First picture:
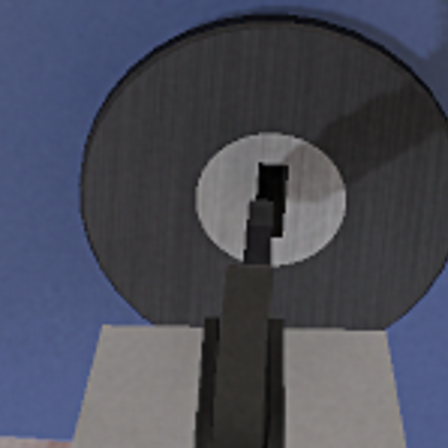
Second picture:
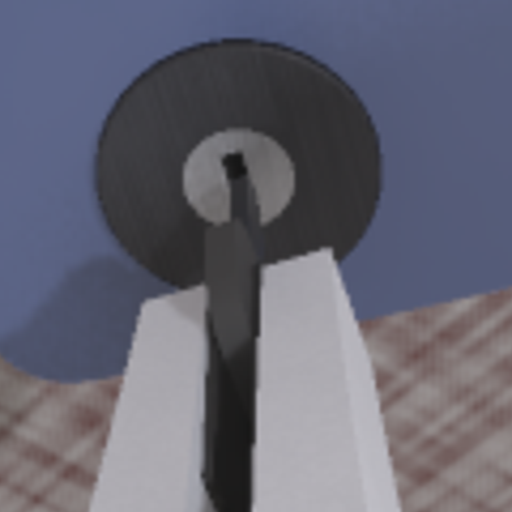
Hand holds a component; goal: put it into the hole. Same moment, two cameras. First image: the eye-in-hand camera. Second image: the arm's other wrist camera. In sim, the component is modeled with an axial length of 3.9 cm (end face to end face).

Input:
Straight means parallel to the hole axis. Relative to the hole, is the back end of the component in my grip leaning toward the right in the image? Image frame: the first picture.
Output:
No

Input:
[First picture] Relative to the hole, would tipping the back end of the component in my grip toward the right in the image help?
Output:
Yes

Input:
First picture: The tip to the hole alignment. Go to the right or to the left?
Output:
right
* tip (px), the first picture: [261, 210]
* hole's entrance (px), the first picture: [270, 200]
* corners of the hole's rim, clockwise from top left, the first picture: [258, 162], [289, 164], [282, 237], [252, 235]
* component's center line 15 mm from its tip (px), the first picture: [253, 318]
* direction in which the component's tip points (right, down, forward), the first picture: [0.05, -0.30, 0.95]
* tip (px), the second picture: [246, 190]
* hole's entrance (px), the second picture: [238, 180]
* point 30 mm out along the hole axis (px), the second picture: [236, 328]
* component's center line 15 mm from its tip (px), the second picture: [250, 260]
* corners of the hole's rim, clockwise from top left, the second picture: [219, 155], [241, 150], [257, 203], [236, 208]
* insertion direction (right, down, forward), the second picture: [0.00, -0.51, 0.86]
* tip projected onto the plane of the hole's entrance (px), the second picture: [246, 180]
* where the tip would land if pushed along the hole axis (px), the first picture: [261, 196]
